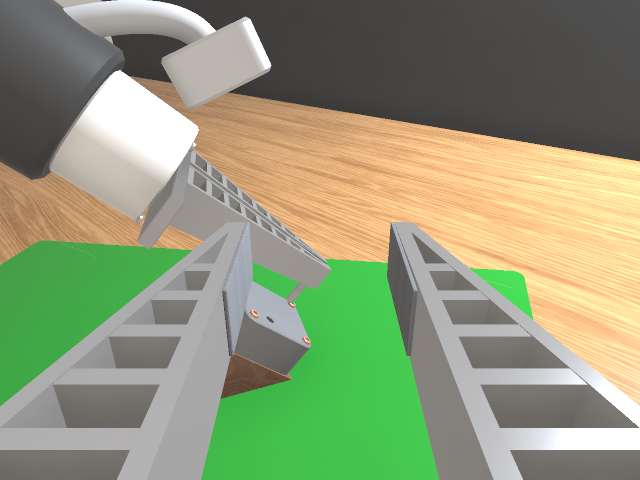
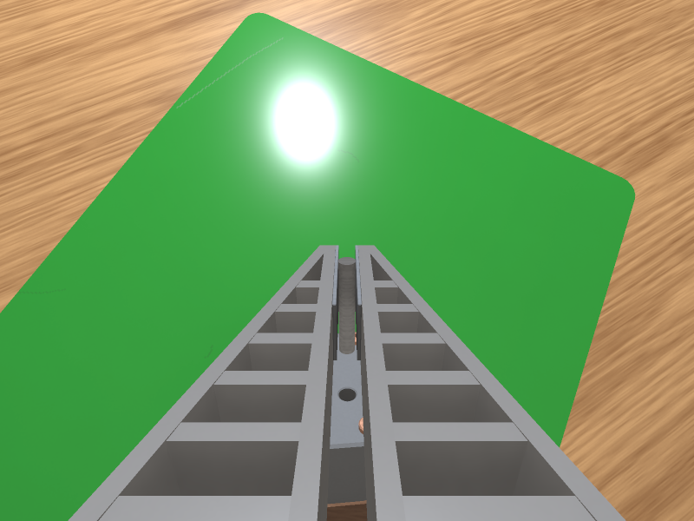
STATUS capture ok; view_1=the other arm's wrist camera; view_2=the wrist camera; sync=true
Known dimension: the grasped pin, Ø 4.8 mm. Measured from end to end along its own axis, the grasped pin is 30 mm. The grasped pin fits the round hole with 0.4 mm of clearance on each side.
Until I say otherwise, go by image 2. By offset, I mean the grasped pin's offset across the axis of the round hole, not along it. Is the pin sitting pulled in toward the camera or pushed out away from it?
Pushed out away from the camera, 2 mm.
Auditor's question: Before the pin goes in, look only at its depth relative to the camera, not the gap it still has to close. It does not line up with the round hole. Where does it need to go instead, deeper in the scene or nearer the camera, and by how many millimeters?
Nearer the camera, 2 mm
